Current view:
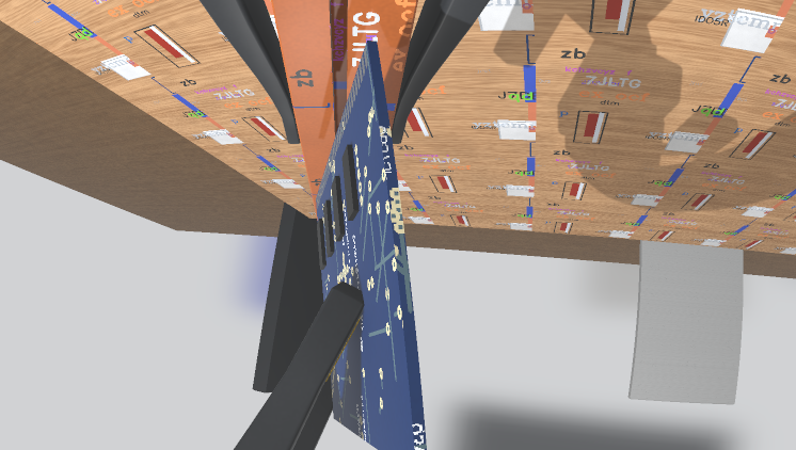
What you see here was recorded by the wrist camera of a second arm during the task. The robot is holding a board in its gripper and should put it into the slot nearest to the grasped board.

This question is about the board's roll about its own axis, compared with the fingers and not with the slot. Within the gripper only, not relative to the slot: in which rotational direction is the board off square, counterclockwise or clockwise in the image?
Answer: Clockwise
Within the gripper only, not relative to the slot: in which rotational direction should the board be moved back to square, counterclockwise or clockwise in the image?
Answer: Counterclockwise
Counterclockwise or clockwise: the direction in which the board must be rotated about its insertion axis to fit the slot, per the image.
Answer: counterclockwise
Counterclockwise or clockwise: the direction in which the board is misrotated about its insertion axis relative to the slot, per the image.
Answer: clockwise
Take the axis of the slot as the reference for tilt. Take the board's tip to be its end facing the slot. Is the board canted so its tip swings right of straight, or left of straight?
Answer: Left
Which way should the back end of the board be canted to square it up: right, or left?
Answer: It should be canted left.
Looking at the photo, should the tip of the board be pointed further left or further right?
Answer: It should be pointed further right.
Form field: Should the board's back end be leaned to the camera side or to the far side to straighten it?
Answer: The back end should be leaned 2° to the far side.
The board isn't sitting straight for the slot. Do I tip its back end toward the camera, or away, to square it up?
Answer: Away
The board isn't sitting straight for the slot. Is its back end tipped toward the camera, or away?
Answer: Toward
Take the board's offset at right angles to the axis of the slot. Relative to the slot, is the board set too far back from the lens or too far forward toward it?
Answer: Too far back from the lens, 5.3 mm.
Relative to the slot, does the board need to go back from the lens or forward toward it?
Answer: Forward toward the lens, 5.3 mm.
